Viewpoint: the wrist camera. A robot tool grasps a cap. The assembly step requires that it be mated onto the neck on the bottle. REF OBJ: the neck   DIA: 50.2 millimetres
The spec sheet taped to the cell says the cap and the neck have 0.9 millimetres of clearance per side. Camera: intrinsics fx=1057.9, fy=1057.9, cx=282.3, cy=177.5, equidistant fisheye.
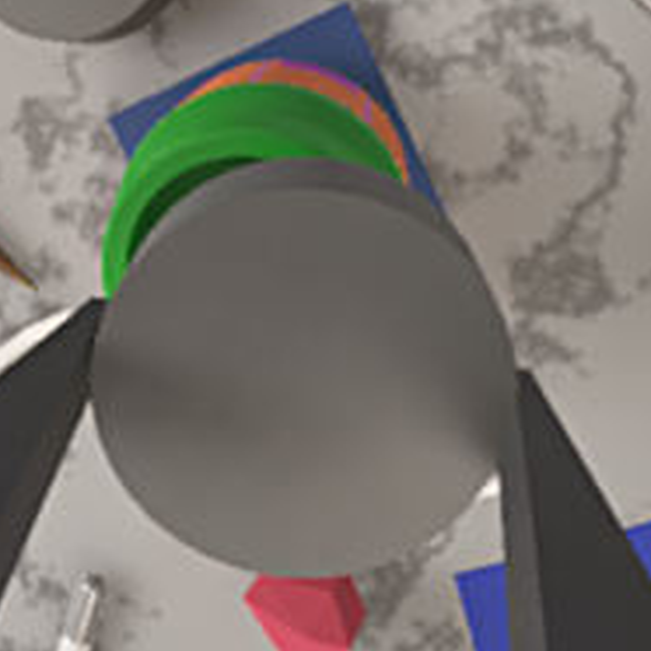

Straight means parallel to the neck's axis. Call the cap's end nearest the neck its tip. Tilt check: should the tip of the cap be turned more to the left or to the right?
right
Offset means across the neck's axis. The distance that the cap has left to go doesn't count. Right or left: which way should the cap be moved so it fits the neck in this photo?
left
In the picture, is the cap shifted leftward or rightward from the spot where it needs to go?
It's shifted rightward.
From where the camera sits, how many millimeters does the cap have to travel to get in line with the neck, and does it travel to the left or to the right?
11.8 mm, to the left
